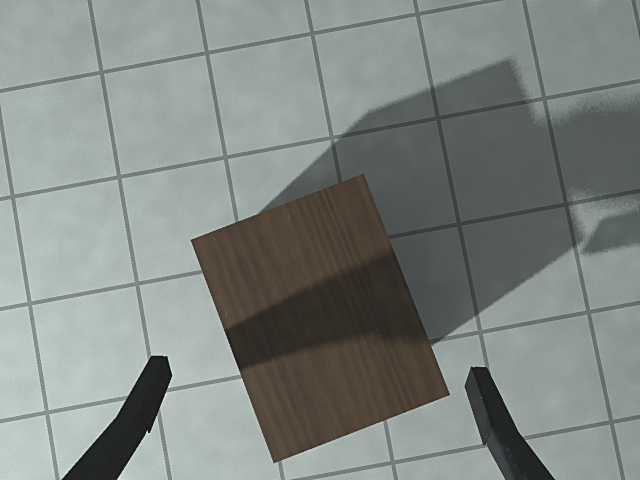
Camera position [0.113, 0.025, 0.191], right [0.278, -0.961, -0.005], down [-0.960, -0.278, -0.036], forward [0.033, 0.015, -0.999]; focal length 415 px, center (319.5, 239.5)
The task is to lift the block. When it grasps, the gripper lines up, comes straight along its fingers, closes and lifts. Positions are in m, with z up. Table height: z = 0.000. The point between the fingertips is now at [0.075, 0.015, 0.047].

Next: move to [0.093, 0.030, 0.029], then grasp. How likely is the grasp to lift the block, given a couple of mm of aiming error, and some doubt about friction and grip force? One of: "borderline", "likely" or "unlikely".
borderline

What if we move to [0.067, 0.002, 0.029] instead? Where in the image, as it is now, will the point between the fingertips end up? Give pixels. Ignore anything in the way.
[345, 386]

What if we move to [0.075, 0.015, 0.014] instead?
[319, 349]
